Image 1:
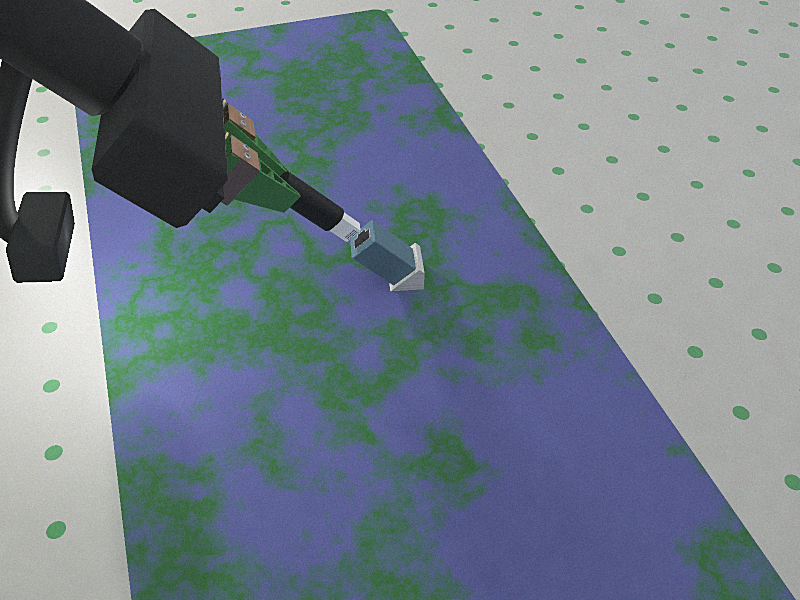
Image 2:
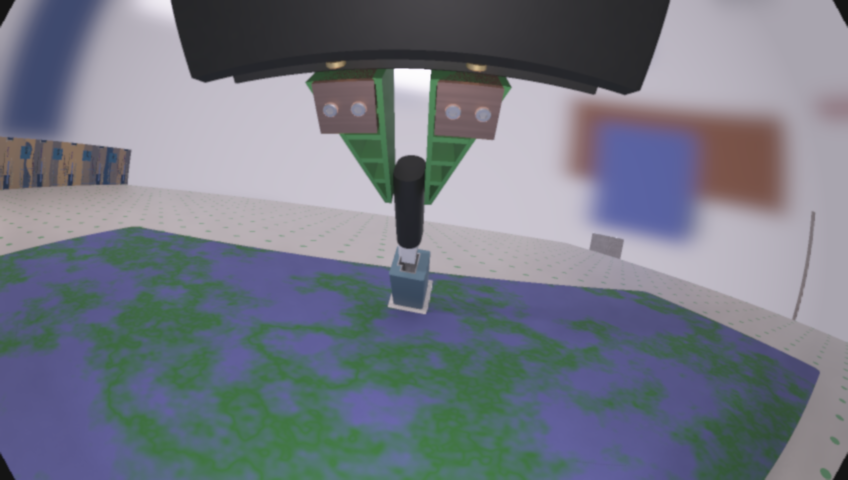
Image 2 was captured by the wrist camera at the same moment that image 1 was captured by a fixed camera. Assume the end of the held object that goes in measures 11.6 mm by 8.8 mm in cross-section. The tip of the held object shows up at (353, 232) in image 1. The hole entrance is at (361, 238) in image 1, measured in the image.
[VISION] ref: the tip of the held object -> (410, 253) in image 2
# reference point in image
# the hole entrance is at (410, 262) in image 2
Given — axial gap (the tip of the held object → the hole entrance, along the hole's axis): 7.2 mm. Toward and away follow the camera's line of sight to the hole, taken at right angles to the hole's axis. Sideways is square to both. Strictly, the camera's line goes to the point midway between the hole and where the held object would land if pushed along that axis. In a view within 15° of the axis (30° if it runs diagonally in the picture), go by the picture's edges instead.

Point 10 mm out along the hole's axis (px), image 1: (349, 230)
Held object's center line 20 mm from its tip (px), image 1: (327, 215)
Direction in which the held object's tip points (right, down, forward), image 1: [0.69, 0.43, 0.58]
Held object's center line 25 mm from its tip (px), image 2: (410, 221)
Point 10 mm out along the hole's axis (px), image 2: (410, 250)
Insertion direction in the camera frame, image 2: [-0.03, 0.62, 0.78]
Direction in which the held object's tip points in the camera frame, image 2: [-0.03, 0.62, 0.79]
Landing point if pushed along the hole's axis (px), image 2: (410, 261)
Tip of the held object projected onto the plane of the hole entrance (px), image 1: (362, 238)
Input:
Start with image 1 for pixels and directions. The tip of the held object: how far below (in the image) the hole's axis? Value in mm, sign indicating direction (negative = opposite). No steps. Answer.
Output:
0
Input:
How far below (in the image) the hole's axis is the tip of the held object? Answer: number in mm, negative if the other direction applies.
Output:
0
